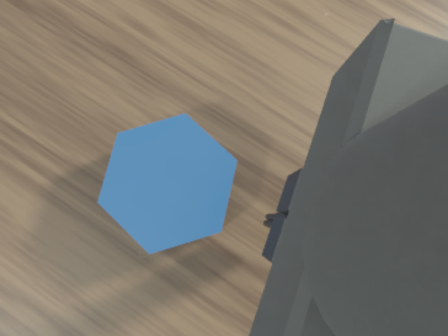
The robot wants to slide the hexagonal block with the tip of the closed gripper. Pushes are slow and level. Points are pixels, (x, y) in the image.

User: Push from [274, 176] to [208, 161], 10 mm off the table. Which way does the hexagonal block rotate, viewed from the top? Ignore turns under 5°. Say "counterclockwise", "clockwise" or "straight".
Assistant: counterclockwise
